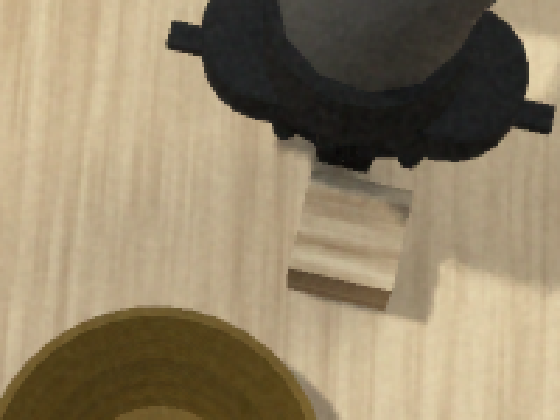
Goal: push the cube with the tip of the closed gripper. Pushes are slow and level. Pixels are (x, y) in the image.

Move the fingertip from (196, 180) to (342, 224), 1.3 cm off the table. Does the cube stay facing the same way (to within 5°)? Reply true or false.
false
